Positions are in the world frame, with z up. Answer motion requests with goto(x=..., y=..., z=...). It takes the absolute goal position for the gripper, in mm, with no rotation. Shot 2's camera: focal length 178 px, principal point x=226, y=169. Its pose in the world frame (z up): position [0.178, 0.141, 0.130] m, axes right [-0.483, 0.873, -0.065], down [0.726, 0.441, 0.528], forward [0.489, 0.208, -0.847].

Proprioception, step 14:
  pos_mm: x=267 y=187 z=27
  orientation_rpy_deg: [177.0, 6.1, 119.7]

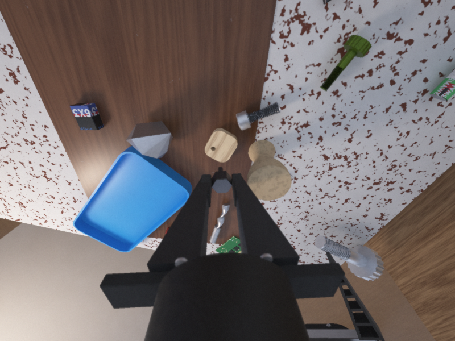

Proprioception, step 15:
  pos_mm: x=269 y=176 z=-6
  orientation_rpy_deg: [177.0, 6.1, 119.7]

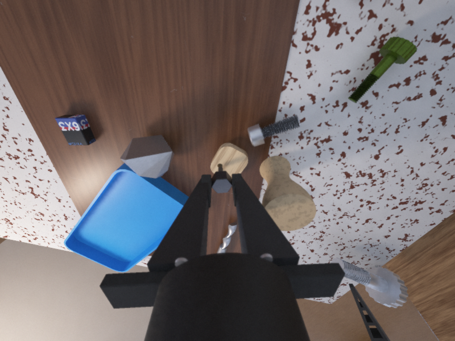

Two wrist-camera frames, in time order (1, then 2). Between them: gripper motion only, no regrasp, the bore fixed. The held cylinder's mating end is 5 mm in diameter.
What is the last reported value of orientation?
[177.0, 6.1, 119.7]
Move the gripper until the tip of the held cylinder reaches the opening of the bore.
goto(x=268, y=175, z=-9)
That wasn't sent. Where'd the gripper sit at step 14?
x=267 y=187 z=27
